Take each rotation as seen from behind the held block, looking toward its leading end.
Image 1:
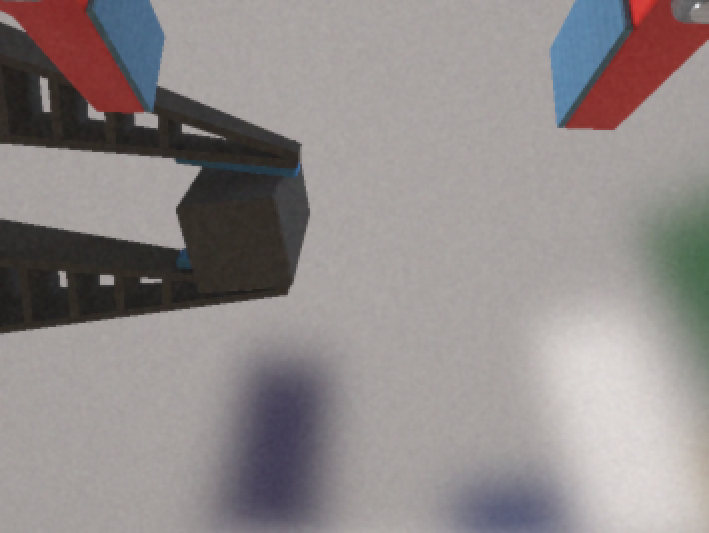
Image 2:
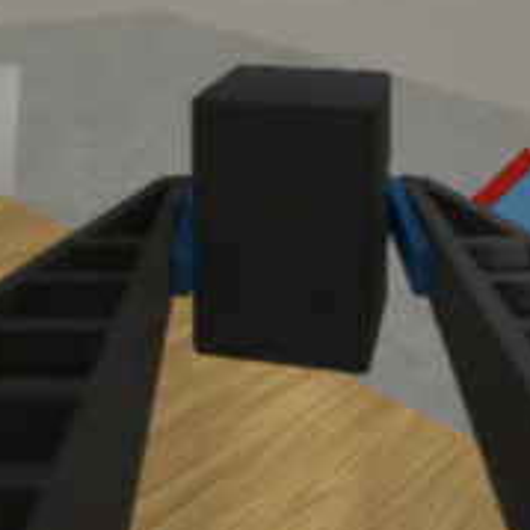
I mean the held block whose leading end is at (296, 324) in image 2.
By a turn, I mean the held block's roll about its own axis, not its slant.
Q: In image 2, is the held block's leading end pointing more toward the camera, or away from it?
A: Away
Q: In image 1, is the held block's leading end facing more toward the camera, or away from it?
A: Toward
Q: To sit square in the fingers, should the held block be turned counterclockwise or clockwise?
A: Counterclockwise
